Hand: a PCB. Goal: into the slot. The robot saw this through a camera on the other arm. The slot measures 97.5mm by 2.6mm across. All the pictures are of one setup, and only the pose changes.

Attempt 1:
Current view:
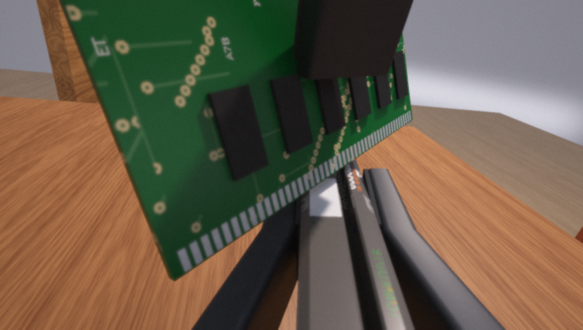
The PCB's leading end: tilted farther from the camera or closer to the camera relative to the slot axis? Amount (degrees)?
7 degrees closer
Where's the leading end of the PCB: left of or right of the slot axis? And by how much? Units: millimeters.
0.6 mm right
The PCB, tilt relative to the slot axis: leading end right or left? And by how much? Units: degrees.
13 degrees right
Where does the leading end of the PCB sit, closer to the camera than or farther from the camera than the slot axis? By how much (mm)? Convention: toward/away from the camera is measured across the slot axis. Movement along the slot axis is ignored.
4.5 mm closer
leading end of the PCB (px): [342, 166]
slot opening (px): [340, 169]
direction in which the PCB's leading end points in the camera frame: [0.22, 0.94, 0.27]

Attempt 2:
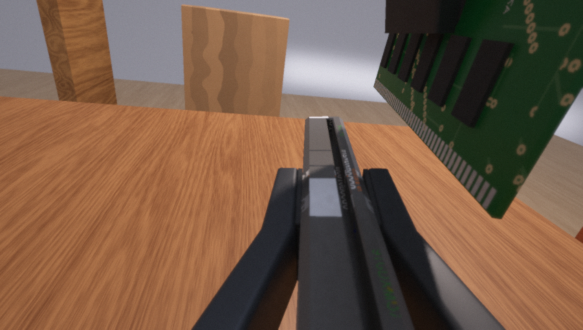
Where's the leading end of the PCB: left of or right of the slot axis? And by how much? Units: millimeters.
16.9 mm right
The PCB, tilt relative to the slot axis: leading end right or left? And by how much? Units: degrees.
11 degrees left
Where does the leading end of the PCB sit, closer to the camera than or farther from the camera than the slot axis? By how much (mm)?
18.4 mm farther
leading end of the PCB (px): [406, 121]
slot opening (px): [340, 169]
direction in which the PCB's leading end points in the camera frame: [-0.17, 0.88, 0.45]

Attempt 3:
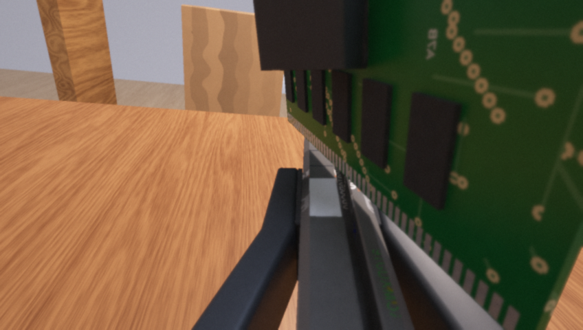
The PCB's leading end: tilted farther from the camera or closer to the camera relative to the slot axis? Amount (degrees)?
1 degree farther
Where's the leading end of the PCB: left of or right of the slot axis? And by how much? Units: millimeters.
0.8 mm right
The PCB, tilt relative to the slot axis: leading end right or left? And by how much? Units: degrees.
3 degrees right
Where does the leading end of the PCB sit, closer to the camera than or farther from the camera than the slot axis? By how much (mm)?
6.5 mm closer
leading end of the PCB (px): [343, 171]
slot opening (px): [340, 169]
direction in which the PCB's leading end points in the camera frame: [0.08, 0.90, 0.43]

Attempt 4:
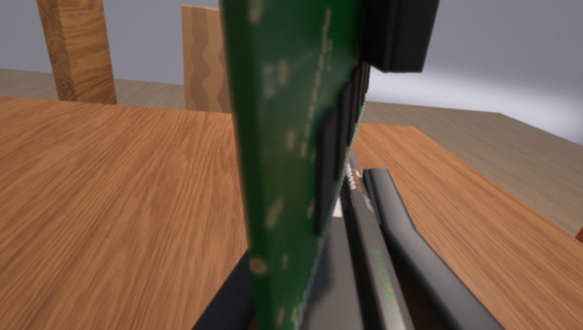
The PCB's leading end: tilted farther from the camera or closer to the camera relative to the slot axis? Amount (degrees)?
3 degrees farther
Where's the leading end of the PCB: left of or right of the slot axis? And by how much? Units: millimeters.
0.6 mm right
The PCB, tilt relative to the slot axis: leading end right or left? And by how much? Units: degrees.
1 degree left
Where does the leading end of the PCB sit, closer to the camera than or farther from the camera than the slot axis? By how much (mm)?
9.9 mm closer
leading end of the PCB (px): [342, 173]
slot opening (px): [340, 169]
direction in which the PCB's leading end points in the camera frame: [0.02, 0.88, 0.48]

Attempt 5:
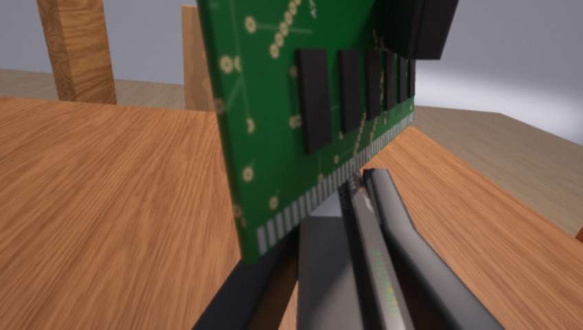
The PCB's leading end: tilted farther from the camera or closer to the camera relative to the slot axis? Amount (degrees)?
7 degrees closer
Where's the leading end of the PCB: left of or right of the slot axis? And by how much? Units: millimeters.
7.8 mm right
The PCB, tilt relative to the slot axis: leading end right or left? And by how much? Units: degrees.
7 degrees right
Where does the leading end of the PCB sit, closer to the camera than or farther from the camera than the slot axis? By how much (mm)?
3.9 mm closer
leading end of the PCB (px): [371, 156]
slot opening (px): [340, 169]
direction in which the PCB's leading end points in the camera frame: [0.10, 0.95, 0.29]

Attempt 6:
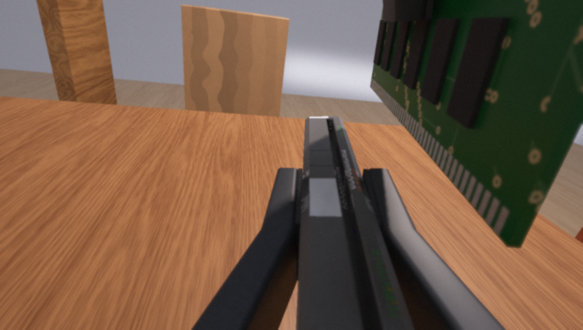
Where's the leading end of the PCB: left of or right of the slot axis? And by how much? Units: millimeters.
15.3 mm right
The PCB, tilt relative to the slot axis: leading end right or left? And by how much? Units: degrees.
4 degrees left
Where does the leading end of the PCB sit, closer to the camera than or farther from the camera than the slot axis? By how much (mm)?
6.3 mm farther
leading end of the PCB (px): [403, 123]
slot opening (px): [340, 169]
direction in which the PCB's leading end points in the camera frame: [-0.05, 0.90, 0.44]

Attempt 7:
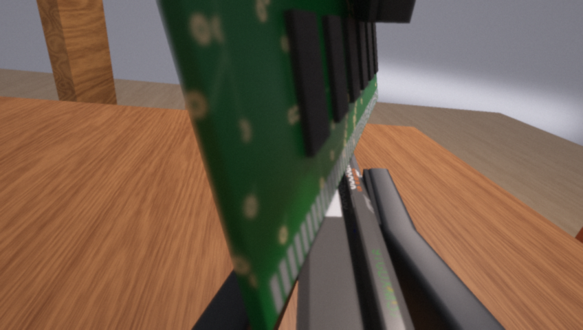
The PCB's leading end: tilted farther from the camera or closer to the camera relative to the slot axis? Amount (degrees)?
3 degrees closer
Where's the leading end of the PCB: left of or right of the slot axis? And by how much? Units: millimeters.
3.0 mm right
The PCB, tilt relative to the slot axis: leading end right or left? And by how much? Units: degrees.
9 degrees right
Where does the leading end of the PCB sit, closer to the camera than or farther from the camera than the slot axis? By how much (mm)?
12.0 mm closer
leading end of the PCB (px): [354, 143]
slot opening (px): [340, 169]
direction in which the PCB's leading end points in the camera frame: [0.16, 0.92, 0.36]
